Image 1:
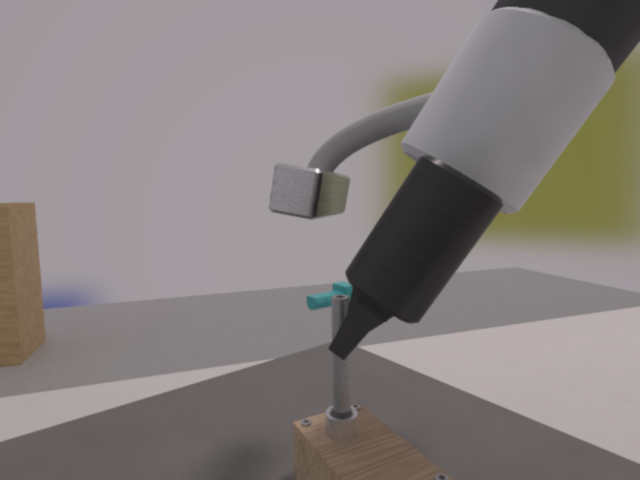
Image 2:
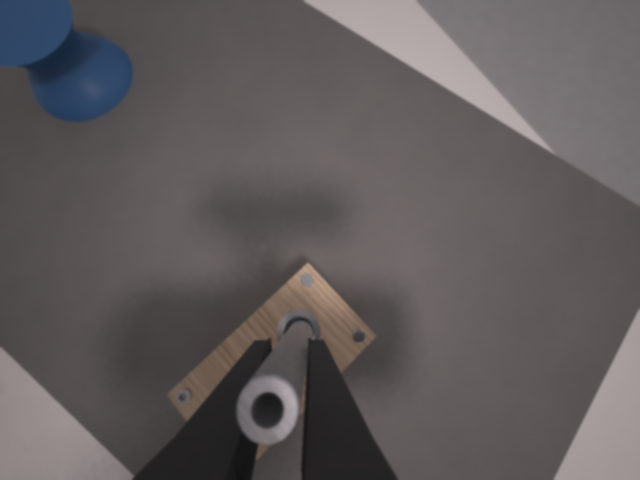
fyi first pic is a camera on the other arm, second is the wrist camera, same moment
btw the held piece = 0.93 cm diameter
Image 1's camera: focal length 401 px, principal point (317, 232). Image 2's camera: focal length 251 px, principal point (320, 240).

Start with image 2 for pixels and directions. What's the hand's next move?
Move the held piece 1.0 mm left. Then slide it straight in.

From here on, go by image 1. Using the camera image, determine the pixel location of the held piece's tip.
(341, 408)

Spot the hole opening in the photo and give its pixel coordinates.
(341, 412)

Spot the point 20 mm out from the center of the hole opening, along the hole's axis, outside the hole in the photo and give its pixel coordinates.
(341, 376)

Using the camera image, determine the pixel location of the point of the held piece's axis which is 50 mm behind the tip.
(340, 317)

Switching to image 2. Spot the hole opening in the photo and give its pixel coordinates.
(298, 332)

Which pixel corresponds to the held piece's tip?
(300, 333)

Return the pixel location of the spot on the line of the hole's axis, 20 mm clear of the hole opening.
(292, 344)

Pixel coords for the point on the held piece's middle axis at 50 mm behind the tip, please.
(279, 382)

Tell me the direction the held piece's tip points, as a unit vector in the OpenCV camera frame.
[0.00, 0.18, 0.98]

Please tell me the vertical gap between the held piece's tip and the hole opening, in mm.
1.7 mm

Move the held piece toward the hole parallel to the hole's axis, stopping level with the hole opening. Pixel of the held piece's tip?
(301, 332)

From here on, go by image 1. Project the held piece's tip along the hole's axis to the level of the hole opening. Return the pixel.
(341, 411)

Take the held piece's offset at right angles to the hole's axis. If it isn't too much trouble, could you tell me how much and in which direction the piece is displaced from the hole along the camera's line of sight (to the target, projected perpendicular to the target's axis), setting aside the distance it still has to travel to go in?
1.0 mm away from the camera
